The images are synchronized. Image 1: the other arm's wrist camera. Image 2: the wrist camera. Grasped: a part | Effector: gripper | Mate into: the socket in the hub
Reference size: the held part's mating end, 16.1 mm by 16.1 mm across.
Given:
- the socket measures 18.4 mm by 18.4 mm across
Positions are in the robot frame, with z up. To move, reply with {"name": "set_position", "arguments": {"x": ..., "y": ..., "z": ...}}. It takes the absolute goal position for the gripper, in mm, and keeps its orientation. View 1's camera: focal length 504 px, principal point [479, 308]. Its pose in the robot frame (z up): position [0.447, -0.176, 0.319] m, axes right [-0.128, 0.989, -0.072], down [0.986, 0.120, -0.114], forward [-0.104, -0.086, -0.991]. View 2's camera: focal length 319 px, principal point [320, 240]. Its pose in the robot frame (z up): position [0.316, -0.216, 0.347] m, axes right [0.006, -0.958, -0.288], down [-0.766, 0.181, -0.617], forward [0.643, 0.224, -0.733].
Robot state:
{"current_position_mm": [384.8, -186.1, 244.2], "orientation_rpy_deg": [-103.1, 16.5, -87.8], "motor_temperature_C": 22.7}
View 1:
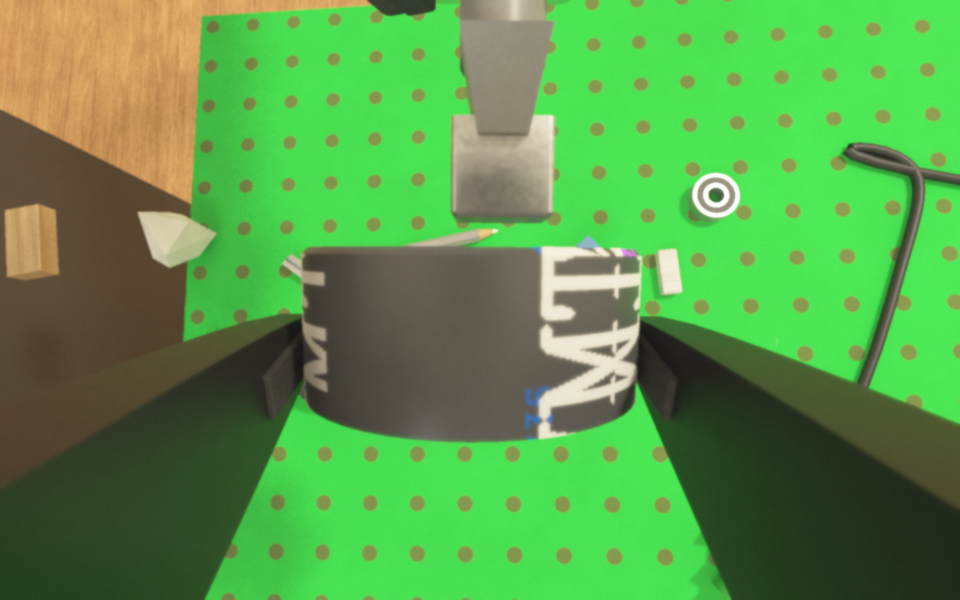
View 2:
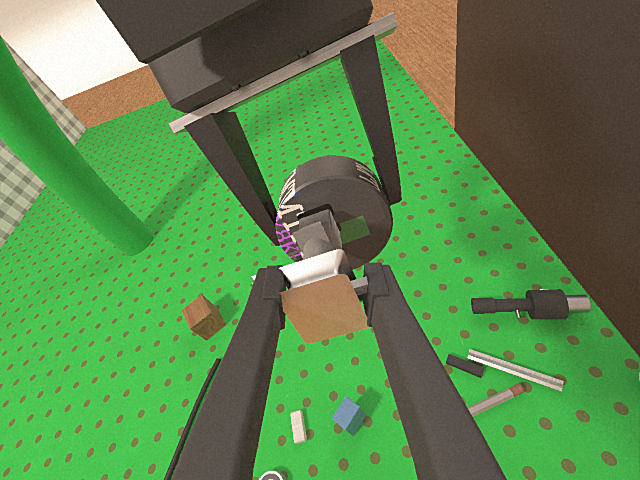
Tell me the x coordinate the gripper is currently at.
384.8 mm

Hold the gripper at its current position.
{"name": "set_position", "arguments": {"x": 384.8, "y": -186.1, "z": 244.2}}

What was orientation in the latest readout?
[-103.1, 16.5, -87.8]
